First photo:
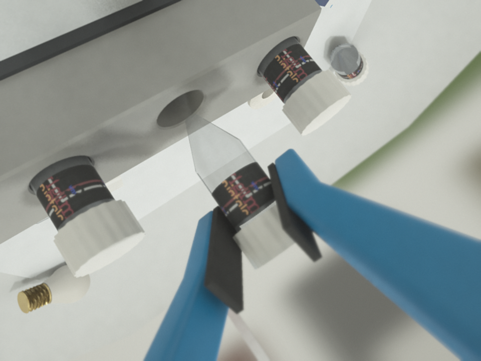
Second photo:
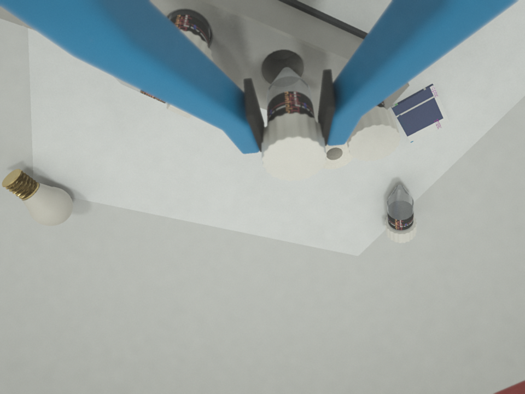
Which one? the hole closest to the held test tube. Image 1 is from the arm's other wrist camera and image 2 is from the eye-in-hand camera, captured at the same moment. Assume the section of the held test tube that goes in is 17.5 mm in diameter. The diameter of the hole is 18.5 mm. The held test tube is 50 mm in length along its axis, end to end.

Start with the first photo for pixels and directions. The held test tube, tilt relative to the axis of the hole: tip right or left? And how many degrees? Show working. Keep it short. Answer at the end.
Tip at [190, 118]
50 mm back along its center line: [283, 246]
If it were straight, that would be at [283, 246]
The difference has a component of 0.5 px left
At about 3.34 px/mm, that's 0.5 / 3.34 = 0.1 mm
Its rear end leans asin(0.1 / 50) = 0° that way
=> 0°
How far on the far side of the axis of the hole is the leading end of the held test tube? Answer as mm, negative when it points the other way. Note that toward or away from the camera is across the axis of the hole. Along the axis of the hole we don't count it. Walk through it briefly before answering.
The first photo: tip at [190, 118], hole at [181, 110]
The second photo: tip at [286, 71], hole at [282, 70]
Let g be the gap along the axis, d the offset away from the first photo's camera, and s the offset to the right in the first photo
s ≈ 0.9 mm
In the first photo it looks 3.6 mm out along the axis: 0.91 g + 0.41 d = 3.6
In the second photo it looks 0.8 mm out along the axis: 0.57 g + 0.8 d + 0.2 s = 0.8
Solving: g = 5.3 mm, d = -3.0 mm
=> -3.0
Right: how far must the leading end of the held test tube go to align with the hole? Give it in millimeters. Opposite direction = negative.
-0.9
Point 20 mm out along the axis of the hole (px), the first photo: [215, 157]
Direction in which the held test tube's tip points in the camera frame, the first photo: [-0.58, -0.80, 0.17]
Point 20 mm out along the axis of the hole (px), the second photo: [284, 99]
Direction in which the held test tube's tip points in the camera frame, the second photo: [-0.01, -0.79, 0.61]
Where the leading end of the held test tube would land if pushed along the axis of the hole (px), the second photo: [286, 64]
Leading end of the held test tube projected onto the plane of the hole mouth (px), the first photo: [181, 105]
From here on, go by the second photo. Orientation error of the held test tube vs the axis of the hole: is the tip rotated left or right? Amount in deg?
0°
